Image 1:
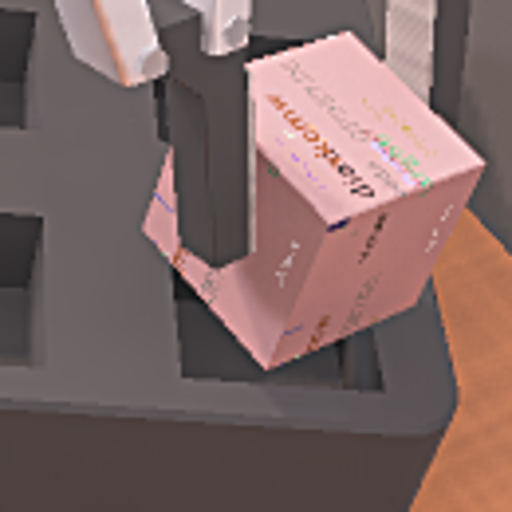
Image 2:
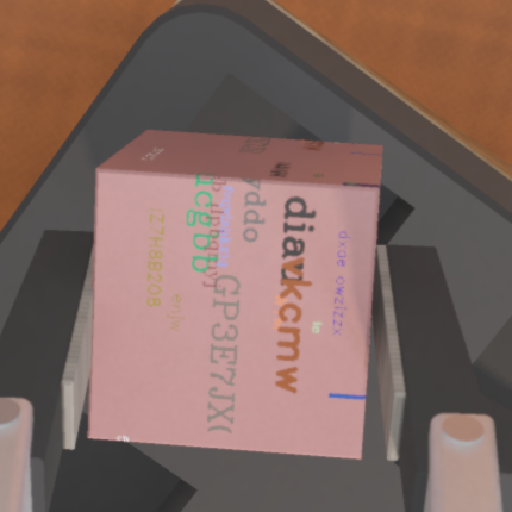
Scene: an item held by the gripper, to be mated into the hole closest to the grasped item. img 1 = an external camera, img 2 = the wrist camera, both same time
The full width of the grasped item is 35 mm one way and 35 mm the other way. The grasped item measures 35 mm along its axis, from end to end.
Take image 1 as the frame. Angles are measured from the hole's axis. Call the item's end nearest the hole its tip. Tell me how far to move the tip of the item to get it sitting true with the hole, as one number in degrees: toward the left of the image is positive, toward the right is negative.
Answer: -3°
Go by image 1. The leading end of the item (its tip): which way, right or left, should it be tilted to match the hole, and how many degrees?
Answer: Right, 3°
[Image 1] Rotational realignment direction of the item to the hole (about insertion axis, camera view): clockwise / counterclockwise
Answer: clockwise
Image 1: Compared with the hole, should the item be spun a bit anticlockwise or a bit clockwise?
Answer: clockwise
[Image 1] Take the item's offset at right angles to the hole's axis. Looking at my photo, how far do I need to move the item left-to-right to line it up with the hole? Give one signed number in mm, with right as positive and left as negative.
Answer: +1.2 mm
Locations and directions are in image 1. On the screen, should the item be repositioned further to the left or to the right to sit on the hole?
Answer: It should be repositioned further to the right.
